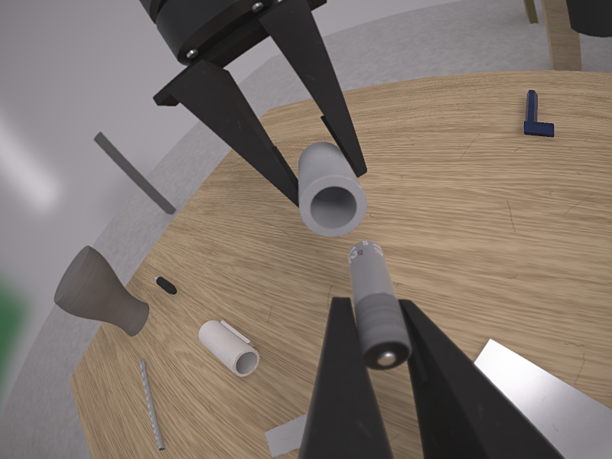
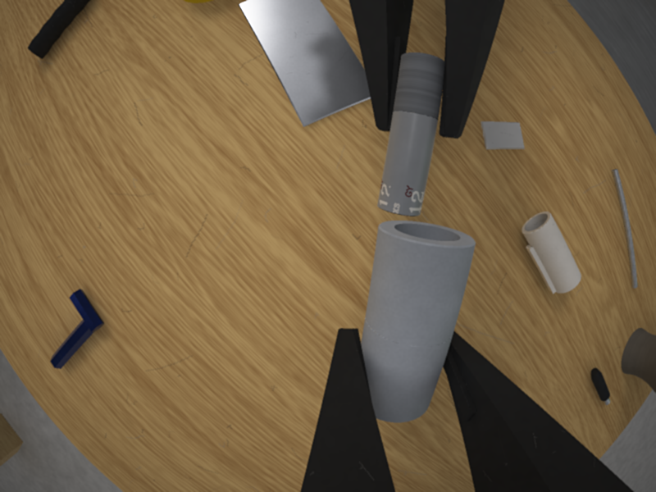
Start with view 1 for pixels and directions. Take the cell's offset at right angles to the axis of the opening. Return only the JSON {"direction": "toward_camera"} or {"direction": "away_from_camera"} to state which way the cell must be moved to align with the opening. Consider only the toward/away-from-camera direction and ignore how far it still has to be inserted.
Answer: {"direction": "toward_camera"}

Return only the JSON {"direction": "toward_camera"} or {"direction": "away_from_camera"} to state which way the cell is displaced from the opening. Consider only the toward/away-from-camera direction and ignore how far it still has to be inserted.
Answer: {"direction": "away_from_camera"}

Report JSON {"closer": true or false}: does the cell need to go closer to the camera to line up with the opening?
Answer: {"closer": true}

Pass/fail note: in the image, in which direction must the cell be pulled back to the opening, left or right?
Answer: Left

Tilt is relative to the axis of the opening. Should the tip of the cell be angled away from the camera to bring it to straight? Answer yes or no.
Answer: no

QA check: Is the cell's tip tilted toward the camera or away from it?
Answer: The tip is tilted 2° away from the camera.

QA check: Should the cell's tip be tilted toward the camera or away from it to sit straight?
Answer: The tip should be tilted 2° toward the camera.

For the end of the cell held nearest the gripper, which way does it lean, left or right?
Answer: left

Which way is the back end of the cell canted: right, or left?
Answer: It's canted left.

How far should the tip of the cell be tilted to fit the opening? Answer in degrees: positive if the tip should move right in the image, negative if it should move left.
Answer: -4°
